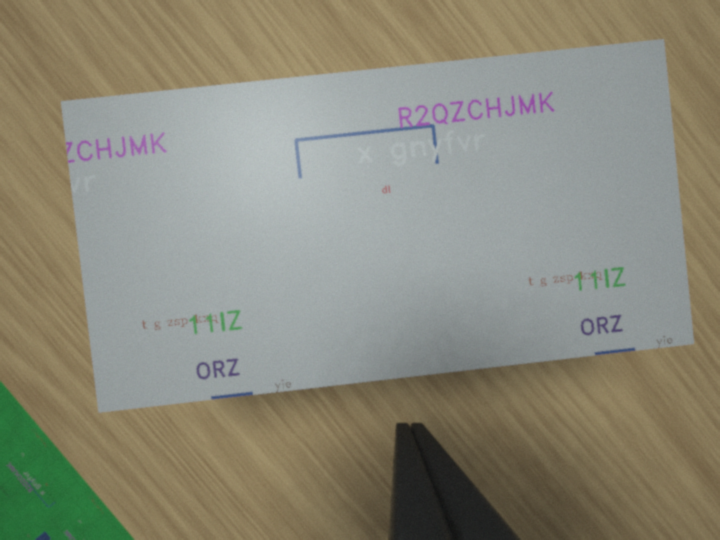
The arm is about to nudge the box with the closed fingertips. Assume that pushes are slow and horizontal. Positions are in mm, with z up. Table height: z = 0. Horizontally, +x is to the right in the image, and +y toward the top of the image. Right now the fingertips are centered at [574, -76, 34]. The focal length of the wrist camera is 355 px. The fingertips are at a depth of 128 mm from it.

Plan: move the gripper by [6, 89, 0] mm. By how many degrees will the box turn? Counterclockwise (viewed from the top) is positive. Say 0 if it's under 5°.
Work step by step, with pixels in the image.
The push goes from [408, 444] to [425, 196].
In the image, it goes mostly up.
The center of mass is at [376, 234].
The push's line passes right of the center of mass.
Pushing up, right of the center of mass, turns it counterclockwise.
Answer: 24
